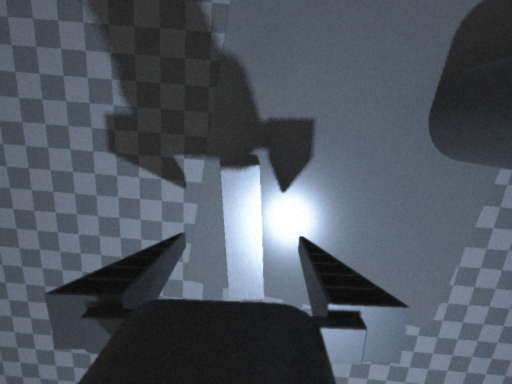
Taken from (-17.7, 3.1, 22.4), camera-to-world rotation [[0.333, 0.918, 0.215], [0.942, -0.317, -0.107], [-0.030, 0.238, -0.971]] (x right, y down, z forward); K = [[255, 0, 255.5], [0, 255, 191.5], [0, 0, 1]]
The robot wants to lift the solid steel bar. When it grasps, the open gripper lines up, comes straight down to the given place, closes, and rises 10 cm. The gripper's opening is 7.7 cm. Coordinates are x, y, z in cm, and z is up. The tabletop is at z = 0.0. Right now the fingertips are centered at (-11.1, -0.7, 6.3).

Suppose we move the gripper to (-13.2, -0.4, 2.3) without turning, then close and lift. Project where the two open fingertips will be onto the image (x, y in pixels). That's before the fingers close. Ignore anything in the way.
(193, 196) and (287, 198)

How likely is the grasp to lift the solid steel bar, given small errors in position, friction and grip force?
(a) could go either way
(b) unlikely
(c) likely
b

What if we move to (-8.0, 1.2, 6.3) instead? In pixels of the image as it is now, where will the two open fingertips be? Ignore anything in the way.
(228, 270) and (338, 274)

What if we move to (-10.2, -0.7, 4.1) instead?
(199, 238) and (298, 241)

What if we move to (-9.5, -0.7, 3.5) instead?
(204, 243) and (300, 246)

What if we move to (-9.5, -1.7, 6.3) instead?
(182, 264) and (292, 268)
